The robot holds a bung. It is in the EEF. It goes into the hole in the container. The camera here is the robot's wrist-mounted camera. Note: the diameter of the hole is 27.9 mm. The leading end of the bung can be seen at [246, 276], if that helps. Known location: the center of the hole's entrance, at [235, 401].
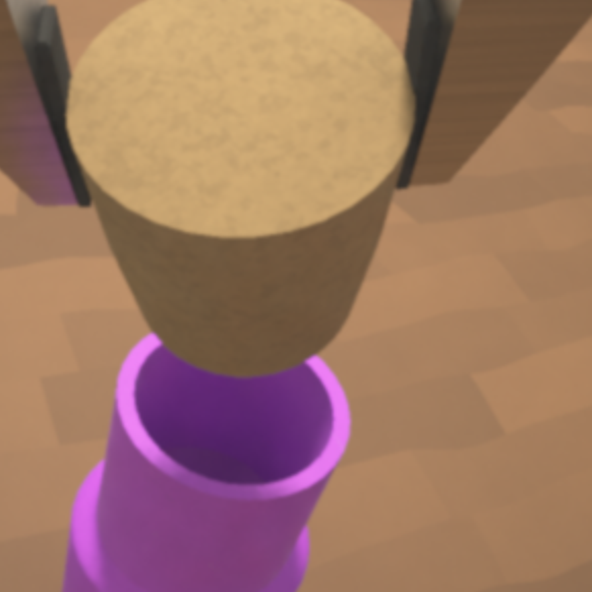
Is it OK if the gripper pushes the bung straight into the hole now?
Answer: No. Tilt the bung's upper end 9° right and 20° away from the camera, pivoting on its bottom. Shift the bung 3.2 mm right and 6.0 mm away from the camera. Then slide it straight in.

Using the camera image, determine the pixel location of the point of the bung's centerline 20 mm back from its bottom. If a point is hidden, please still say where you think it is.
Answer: [242, 165]

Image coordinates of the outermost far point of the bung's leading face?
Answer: [267, 190]

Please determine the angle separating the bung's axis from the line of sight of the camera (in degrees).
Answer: 31

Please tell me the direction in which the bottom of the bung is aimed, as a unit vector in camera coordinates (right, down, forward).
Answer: [0.04, 0.66, 0.75]

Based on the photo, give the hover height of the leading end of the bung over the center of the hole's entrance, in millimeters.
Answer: 27.5

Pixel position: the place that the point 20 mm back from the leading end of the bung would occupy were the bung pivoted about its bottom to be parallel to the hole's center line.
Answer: [288, 127]

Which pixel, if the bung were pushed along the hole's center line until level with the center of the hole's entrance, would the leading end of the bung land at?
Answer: [202, 426]

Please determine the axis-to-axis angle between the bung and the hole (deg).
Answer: 21
